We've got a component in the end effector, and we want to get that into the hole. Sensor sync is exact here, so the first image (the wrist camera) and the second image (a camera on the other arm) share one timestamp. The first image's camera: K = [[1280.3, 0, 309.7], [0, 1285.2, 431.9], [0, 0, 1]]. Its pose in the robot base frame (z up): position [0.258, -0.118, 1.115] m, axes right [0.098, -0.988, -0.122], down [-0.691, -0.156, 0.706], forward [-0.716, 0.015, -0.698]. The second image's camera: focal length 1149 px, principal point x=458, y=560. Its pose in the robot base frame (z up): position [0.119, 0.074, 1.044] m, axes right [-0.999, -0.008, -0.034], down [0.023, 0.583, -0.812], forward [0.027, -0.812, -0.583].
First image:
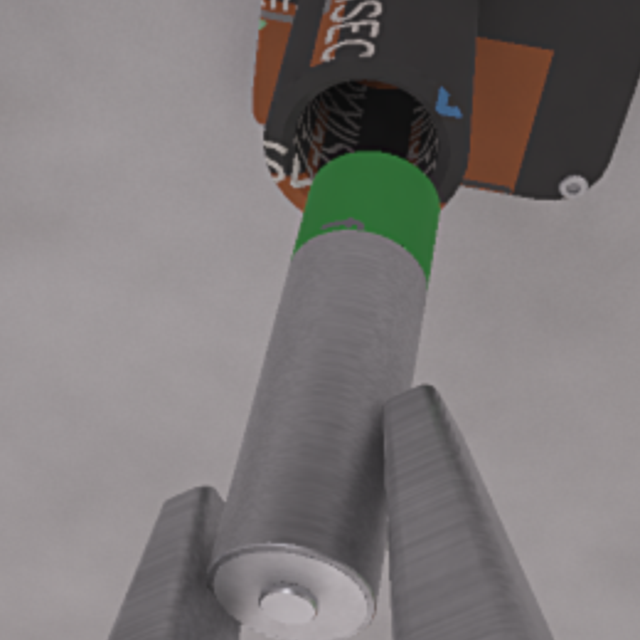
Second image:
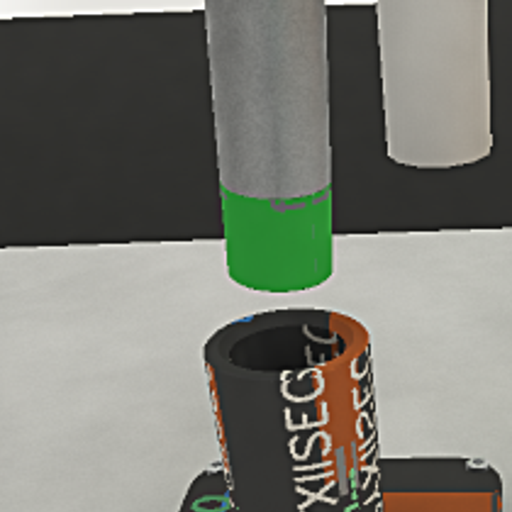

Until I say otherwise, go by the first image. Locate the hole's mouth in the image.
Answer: x=365, y=151

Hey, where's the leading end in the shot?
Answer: x=374, y=204

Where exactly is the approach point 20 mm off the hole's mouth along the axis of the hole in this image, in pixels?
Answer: x=351, y=234

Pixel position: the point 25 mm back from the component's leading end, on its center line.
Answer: x=346, y=331

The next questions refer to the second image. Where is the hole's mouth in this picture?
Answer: x=286, y=341

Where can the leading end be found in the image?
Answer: x=280, y=271

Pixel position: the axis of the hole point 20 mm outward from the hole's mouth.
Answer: x=272, y=232

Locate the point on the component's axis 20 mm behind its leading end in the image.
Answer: x=274, y=157

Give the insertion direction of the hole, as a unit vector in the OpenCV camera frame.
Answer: [0.03, 0.81, 0.58]

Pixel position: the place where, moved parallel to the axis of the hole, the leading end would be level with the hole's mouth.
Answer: x=289, y=335

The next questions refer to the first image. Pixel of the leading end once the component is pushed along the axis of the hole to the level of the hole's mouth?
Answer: x=381, y=155

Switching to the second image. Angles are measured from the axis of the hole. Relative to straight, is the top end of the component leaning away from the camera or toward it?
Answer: It leans 3 degrees toward the camera.

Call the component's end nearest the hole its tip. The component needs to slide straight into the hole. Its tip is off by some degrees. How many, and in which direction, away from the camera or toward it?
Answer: 3 degrees, away from the camera.

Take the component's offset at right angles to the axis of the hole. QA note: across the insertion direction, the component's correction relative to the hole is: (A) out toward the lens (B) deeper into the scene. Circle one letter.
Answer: A

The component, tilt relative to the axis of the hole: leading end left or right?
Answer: left

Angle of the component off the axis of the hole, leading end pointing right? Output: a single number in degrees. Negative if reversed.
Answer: -4

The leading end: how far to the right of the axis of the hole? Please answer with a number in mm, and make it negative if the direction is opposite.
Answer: 1

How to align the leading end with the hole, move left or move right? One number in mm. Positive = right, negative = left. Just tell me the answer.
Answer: -1

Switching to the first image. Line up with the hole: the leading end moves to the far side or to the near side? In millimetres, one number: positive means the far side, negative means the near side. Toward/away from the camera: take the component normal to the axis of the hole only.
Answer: 0
